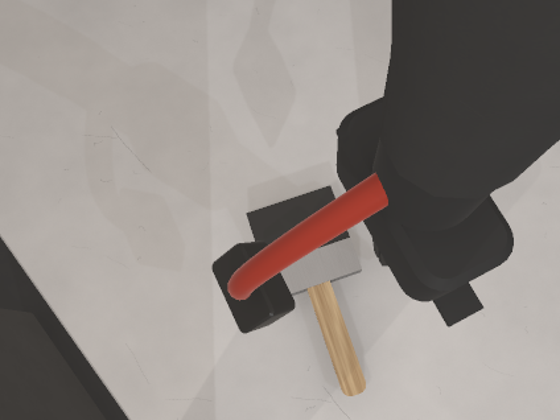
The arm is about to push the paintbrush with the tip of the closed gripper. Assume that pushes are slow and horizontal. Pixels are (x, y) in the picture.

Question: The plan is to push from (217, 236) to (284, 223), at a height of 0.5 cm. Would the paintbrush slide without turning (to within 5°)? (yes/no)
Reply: no
